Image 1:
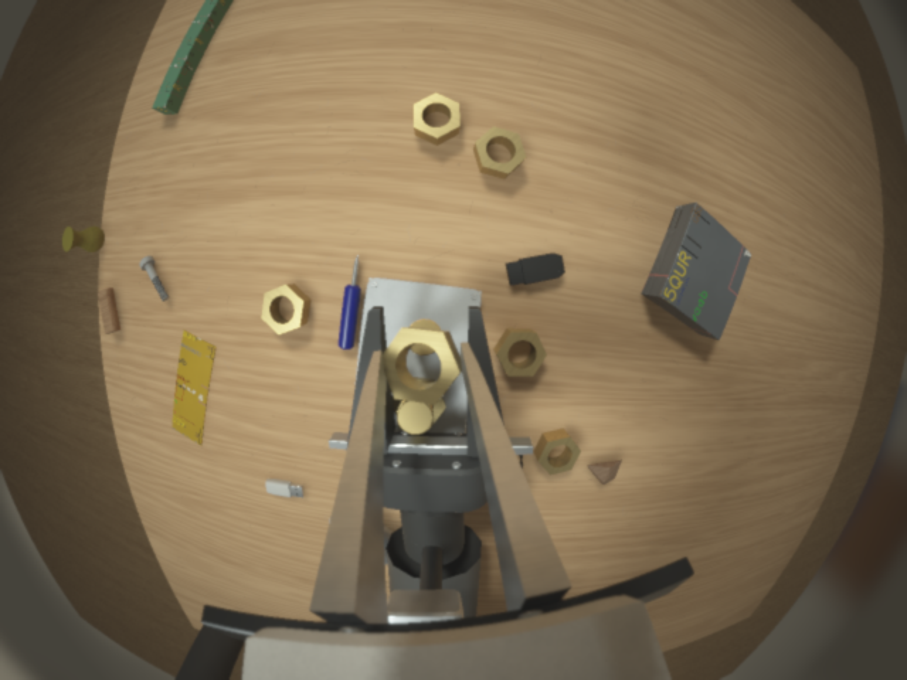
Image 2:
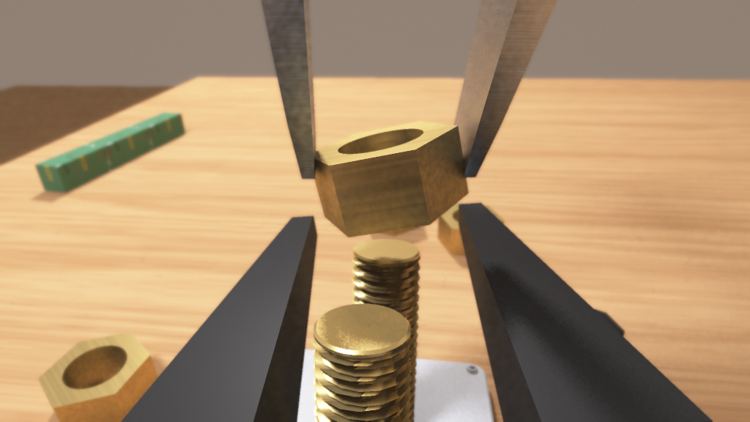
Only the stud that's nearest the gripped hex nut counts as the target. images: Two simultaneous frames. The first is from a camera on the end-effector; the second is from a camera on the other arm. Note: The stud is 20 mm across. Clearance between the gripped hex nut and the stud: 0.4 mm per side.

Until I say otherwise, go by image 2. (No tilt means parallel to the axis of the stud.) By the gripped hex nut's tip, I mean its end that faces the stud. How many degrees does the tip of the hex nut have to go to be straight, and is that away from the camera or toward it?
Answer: 4.5°, toward the camera
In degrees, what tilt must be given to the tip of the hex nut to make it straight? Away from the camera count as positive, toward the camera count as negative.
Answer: -4.5°
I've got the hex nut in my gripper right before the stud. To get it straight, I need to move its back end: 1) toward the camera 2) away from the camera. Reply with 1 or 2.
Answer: 2
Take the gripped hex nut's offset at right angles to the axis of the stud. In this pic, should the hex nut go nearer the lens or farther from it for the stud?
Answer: Farther
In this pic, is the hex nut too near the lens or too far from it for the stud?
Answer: Too near
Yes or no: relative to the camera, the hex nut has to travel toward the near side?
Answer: No
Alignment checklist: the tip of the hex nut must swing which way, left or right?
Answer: left
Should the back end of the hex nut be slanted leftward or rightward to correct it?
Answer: It should be slanted rightward.
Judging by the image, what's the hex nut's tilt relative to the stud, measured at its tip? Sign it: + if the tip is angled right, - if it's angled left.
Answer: 12.8°
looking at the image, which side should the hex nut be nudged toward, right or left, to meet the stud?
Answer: left
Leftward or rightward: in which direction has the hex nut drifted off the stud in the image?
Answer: Rightward
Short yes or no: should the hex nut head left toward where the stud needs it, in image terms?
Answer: Yes
